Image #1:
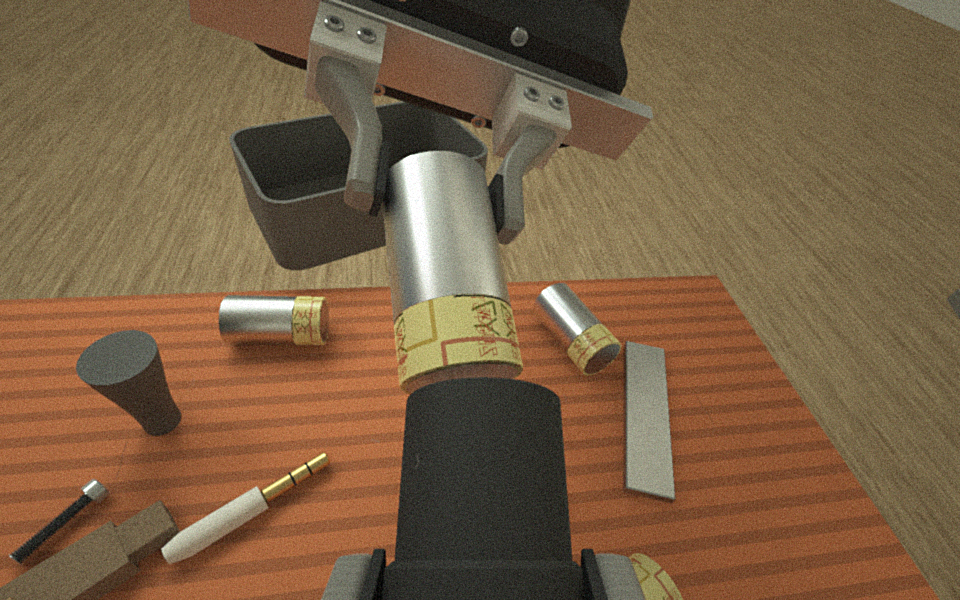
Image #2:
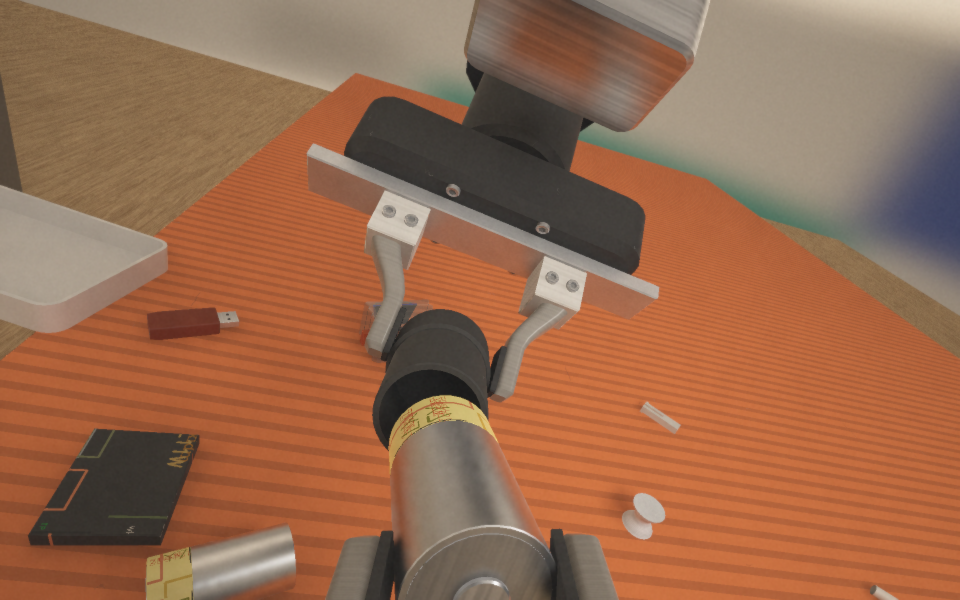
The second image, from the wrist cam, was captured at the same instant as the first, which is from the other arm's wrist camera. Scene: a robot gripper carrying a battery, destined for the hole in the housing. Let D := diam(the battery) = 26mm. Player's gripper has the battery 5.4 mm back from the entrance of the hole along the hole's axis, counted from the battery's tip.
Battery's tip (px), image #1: (462, 381)
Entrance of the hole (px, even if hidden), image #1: (483, 402)
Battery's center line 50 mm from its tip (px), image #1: (434, 185)
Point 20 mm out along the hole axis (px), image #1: (483, 313)
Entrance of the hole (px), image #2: (430, 417)
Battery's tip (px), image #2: (441, 443)
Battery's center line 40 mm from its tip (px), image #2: (469, 555)
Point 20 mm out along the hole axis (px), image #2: (423, 460)
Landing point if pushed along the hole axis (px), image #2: (442, 432)
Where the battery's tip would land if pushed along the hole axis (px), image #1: (461, 406)

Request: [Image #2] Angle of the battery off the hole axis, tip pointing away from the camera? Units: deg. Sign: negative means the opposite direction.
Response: 3

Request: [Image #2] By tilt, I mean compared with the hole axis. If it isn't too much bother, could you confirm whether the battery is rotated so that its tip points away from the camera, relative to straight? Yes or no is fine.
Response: Yes

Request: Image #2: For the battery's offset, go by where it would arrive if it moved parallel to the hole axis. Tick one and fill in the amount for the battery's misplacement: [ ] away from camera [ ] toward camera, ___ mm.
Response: Away from camera, 3.8 mm

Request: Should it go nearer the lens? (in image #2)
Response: Yes

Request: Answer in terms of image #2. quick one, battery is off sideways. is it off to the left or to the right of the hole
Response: to the right

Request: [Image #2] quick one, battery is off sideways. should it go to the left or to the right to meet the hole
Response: to the left

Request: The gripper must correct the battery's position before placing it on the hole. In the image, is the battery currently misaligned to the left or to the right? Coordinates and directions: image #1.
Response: To the left

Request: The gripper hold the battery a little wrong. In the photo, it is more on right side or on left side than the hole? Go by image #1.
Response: Left side
